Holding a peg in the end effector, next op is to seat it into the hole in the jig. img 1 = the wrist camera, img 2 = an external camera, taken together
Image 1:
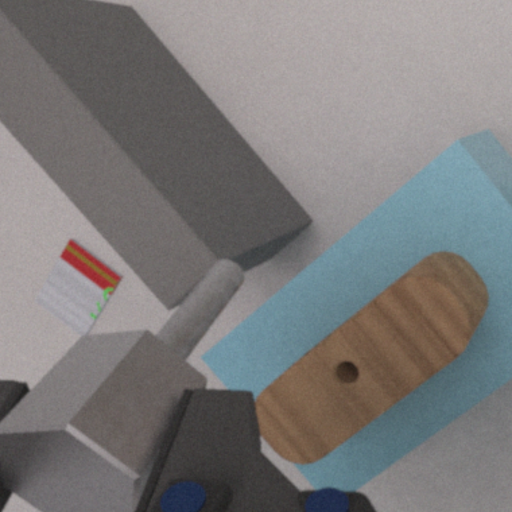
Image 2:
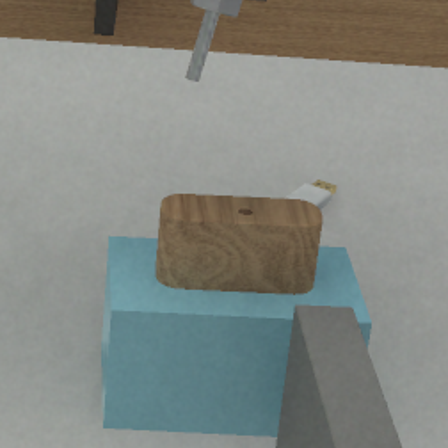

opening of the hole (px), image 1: x=346, y=373
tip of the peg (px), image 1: x=228, y=273
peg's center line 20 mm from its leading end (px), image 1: x=170, y=348
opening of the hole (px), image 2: x=245, y=210
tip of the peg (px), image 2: x=192, y=79
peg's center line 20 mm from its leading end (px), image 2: x=207, y=28
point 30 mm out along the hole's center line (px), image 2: x=253, y=145
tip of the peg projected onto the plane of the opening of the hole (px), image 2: x=177, y=241
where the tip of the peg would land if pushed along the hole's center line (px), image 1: x=357, y=211
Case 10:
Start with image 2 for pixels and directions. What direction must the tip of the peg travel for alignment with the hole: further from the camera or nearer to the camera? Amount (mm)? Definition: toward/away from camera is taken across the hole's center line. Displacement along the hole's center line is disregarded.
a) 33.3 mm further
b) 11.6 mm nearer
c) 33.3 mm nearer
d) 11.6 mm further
a
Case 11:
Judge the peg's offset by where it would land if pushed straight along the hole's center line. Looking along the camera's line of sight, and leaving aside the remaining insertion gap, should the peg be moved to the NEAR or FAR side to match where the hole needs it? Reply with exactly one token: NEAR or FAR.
FAR
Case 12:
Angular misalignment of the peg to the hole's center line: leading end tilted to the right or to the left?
left
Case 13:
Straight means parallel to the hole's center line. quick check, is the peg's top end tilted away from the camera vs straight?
yes
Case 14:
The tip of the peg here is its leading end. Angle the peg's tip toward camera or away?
away
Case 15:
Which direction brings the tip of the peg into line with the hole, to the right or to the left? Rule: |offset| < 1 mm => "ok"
right
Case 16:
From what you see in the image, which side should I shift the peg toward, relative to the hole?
The right
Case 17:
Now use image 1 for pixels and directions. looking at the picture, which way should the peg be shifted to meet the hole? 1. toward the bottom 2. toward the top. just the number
1
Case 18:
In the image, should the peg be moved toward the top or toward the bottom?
Bottom
